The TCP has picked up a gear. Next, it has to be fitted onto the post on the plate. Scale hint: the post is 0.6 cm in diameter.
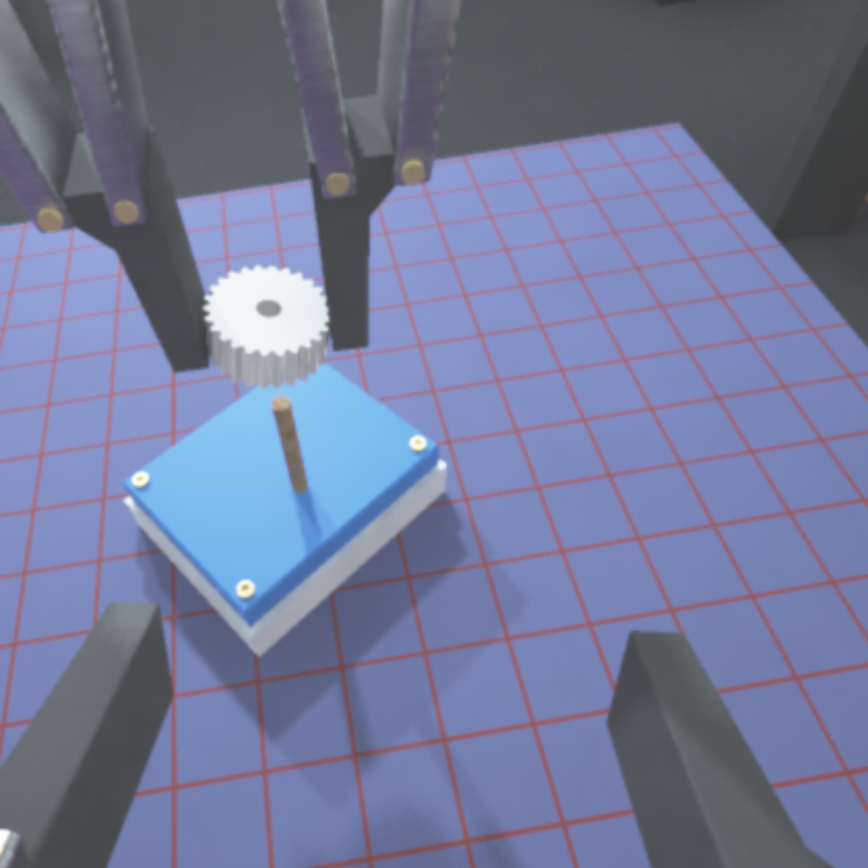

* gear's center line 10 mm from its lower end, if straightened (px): [260, 315]
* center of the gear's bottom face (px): [267, 343]
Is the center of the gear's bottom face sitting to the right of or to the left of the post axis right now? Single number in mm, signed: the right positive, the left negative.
0.0
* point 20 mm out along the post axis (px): [269, 355]
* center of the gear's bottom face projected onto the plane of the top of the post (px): [280, 403]
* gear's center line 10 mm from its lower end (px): [268, 316]
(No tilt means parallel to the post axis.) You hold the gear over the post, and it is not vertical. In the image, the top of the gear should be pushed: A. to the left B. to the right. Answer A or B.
A
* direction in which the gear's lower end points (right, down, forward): [-0.12, 0.57, 0.81]
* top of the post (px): [280, 402]
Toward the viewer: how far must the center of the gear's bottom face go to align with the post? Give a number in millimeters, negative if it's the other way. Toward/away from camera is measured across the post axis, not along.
-0.1
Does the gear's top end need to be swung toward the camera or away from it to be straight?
The top end needs to be swung away from the camera.
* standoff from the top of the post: 24.7 mm
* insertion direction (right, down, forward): [0.07, 0.58, 0.81]
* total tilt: 11°
